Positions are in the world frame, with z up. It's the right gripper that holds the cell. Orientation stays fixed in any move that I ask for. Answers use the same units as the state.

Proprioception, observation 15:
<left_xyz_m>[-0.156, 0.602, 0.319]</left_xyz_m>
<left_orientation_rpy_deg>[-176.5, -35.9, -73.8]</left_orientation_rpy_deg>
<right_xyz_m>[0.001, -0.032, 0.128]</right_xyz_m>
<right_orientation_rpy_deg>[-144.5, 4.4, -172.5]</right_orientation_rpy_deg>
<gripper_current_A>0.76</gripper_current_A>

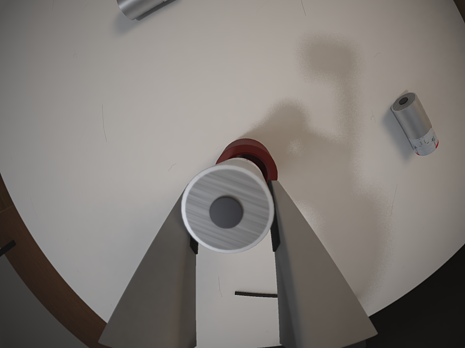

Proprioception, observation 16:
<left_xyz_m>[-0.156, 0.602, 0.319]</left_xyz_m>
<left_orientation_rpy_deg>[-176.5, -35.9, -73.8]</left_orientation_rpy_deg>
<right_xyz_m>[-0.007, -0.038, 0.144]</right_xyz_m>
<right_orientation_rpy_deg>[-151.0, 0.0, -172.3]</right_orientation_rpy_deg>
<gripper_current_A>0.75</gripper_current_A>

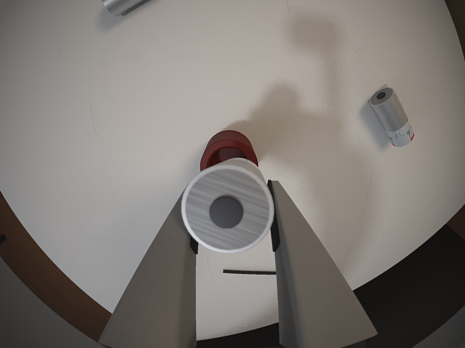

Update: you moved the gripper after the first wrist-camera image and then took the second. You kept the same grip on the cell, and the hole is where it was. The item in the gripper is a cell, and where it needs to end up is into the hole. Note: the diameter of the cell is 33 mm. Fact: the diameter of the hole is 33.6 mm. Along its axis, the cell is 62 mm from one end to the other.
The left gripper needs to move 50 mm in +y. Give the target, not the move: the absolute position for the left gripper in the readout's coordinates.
[-0.156, 0.652, 0.319]
